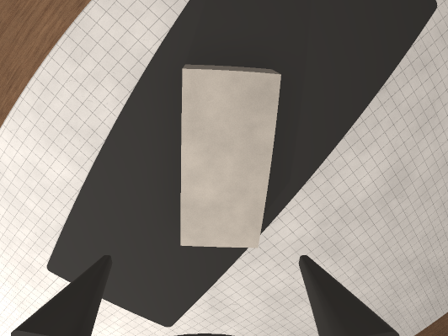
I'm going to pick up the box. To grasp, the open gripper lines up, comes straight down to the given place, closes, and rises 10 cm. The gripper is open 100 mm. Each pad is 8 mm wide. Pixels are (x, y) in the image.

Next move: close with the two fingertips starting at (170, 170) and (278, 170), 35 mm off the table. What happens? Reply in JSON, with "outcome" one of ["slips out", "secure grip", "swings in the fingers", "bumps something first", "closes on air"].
{"outcome": "secure grip"}
